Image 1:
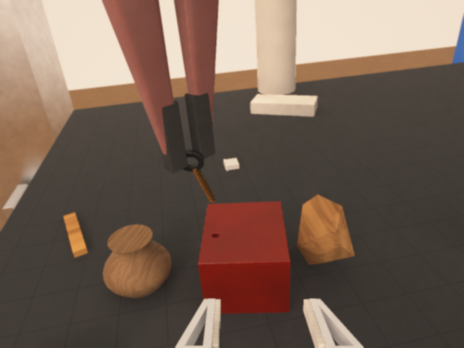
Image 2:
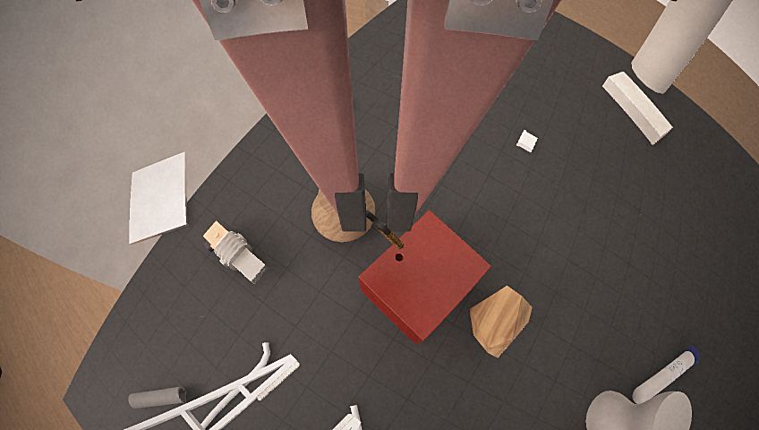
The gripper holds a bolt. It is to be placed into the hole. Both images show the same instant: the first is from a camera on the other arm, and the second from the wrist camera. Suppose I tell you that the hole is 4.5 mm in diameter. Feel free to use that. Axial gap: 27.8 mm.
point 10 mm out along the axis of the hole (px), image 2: [400, 251]
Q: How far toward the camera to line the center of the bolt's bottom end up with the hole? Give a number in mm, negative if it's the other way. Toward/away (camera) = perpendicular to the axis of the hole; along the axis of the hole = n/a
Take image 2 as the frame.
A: -3.1
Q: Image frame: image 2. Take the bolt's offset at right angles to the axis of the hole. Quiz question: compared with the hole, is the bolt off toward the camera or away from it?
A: Toward it
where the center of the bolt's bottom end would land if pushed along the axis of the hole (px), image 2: [397, 261]
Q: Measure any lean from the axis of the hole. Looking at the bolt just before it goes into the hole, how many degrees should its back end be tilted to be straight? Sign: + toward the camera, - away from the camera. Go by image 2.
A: -5.2°
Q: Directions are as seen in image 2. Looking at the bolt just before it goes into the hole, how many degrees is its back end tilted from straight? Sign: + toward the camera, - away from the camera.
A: +5.2°
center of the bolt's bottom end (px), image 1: [212, 200]
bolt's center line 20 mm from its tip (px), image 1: [199, 176]
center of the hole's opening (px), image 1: [215, 235]
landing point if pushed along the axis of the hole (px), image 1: [217, 237]
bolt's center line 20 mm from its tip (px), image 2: [387, 232]
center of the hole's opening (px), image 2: [399, 257]
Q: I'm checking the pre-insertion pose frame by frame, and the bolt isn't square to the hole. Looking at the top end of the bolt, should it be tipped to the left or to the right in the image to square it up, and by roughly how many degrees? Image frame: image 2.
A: To the right, about 20.3°
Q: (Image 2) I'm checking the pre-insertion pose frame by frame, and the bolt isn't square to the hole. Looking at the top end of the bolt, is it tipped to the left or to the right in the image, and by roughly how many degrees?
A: To the left, about 20.3°
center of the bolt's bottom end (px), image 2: [400, 246]
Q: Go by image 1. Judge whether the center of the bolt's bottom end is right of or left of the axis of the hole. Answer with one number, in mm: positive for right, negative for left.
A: +0.7
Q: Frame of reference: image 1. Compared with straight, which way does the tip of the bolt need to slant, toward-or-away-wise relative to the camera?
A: Toward the camera
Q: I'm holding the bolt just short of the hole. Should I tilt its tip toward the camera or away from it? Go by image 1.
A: Toward the camera.
